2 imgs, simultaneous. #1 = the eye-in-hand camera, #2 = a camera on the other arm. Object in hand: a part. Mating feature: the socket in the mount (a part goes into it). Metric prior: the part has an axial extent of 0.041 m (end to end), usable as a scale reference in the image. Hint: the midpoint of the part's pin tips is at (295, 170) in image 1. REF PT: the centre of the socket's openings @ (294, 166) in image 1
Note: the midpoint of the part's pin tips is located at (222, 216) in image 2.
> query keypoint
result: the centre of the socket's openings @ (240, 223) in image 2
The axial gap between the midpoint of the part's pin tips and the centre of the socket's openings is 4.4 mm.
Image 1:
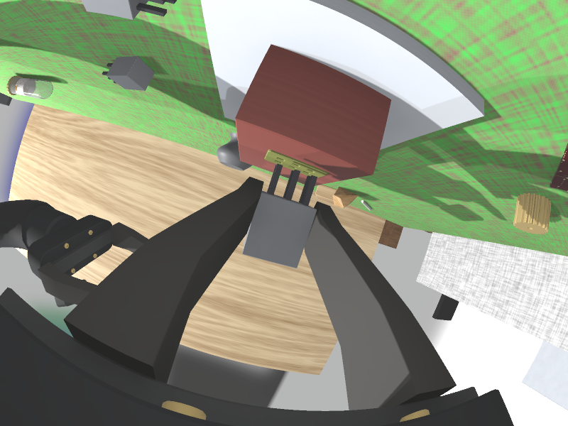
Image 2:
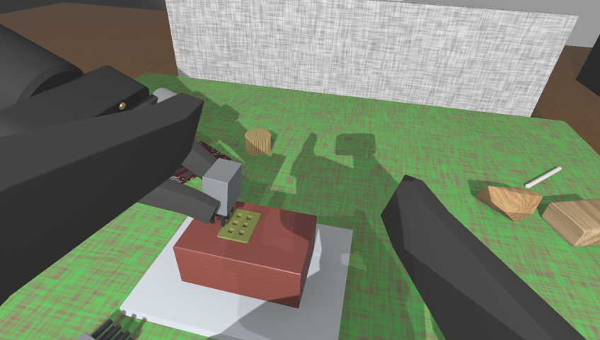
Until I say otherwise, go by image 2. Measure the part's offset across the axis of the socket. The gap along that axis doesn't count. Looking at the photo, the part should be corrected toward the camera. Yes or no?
Yes
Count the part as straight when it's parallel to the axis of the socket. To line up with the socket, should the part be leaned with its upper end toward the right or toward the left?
Its upper end should be leaned toward the left.
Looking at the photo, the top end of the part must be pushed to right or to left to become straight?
left
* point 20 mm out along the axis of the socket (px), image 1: (281, 203)
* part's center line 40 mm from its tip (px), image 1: (269, 253)
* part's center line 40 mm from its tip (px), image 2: (223, 171)
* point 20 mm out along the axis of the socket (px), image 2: (238, 203)
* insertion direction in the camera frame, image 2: [-0.04, 0.82, 0.57]
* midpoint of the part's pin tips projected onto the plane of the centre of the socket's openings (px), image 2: (222, 221)
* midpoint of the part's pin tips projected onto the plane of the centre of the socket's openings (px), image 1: (298, 161)
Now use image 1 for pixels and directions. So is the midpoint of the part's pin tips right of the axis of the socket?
yes
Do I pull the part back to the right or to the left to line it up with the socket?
left
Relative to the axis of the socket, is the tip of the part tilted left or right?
left
